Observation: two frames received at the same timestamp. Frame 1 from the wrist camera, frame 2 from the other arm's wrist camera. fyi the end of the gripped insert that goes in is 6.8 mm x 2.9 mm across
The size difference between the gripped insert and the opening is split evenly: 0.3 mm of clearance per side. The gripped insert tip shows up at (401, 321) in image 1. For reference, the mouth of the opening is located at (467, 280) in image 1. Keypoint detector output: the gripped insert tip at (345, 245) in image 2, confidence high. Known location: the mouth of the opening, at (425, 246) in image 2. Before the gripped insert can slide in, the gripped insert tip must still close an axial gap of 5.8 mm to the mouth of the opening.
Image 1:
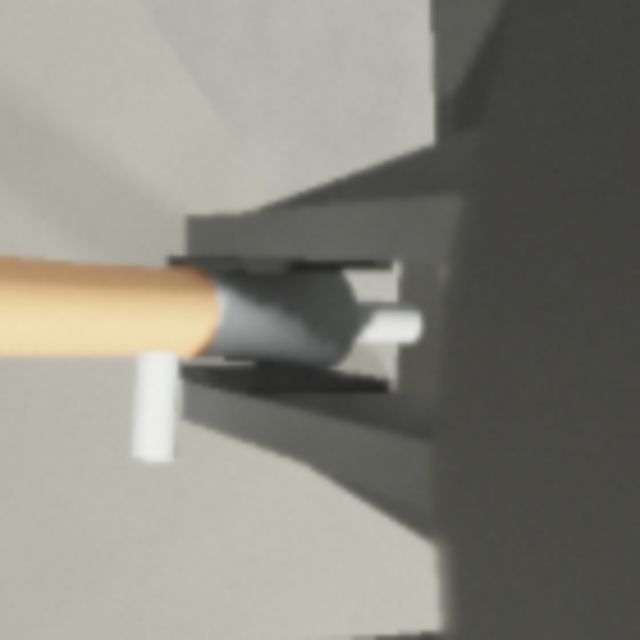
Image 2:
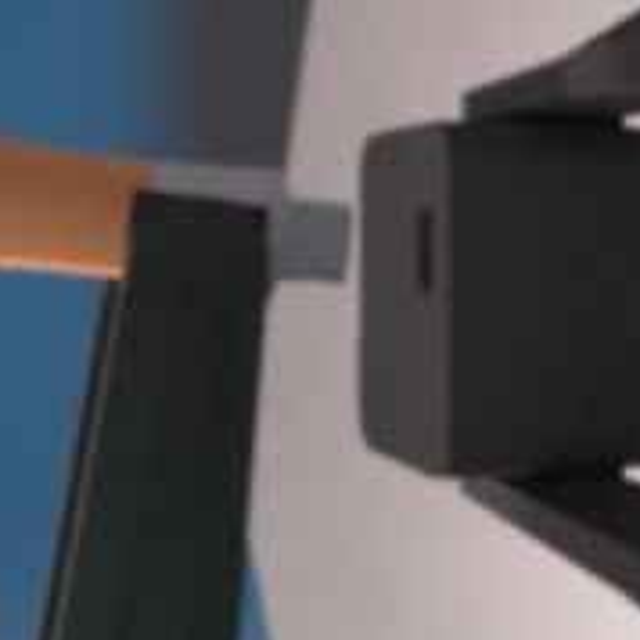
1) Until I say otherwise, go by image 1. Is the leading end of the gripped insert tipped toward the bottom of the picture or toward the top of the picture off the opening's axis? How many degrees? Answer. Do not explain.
1.2° down

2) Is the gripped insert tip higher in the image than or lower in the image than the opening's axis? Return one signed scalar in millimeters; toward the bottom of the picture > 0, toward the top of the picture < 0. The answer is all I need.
3

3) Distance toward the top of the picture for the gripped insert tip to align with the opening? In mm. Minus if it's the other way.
3

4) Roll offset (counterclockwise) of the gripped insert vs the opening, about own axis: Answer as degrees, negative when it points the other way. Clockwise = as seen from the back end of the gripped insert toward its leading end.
-0.1

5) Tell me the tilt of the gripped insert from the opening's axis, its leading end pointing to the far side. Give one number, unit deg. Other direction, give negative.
-6.8

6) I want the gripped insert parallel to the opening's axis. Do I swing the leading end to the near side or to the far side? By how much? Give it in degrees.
6.8° to the far side
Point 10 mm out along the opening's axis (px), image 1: (355, 277)
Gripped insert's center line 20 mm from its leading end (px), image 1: (149, 311)
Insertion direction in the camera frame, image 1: [0.88, 0.05, 0.48]
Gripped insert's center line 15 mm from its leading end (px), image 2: (162, 222)
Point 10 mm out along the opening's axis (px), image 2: (305, 246)
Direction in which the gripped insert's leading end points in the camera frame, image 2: [0.92, 0.12, 0.38]
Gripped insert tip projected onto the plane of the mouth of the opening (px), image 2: (413, 245)
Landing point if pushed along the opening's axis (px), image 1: (465, 322)

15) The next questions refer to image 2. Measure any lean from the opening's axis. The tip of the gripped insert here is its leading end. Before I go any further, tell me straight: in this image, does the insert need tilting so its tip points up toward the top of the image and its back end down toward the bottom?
Yes

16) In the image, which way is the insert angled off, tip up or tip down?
Tip down
